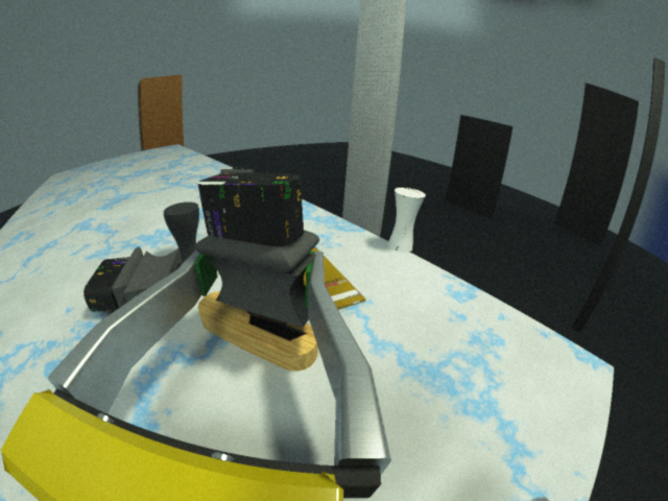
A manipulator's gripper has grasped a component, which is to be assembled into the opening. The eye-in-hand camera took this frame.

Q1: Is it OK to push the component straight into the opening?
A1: Not yet. Tilt the component's top 4 deg to the right and 3 deg nearer to the camera, pivoting on its tip. Roll it 2 deg clockwise, as seen from its top. Move the component 2.4 mm to the right and 4.2 mm nearer to the camera. Then slide it straight in.

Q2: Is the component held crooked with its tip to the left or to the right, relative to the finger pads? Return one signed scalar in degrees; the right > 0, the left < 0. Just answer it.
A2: 5
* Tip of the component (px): (267, 316)
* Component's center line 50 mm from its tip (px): (253, 236)
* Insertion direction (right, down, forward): [-0.07, 0.87, 0.50]
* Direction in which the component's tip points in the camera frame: [0.02, 0.88, 0.47]
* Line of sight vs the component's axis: 51 deg
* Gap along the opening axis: 4.4 mm
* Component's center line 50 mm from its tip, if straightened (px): (261, 238)
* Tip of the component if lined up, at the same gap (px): (272, 321)
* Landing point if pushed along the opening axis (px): (268, 322)
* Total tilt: 5 deg
